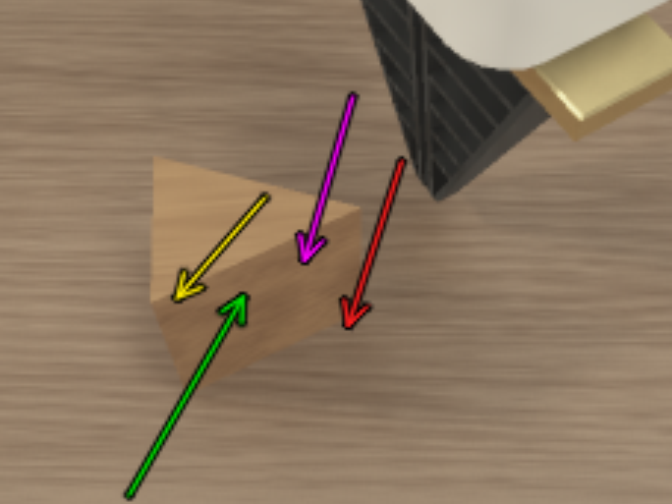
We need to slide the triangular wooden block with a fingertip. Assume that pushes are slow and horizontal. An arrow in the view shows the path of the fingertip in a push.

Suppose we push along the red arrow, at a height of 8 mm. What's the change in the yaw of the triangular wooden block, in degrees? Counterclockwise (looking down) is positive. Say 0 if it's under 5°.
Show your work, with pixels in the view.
The push goes from (401, 160) to (348, 325).
In the view, it goes mostly down.
The center of mass is at (235, 275). Projected to the push's height, it's at (241, 304).
The push's line passes right of the center of mass.
Pushing down, right of the center of mass, turns it clockwise.
Answer: -30
